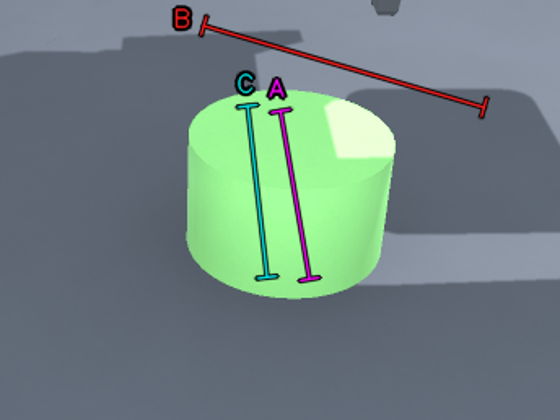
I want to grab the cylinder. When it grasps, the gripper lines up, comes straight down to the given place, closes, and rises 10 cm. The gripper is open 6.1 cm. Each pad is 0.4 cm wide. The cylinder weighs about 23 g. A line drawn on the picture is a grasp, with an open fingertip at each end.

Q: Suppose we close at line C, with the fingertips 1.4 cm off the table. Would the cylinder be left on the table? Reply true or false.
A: false
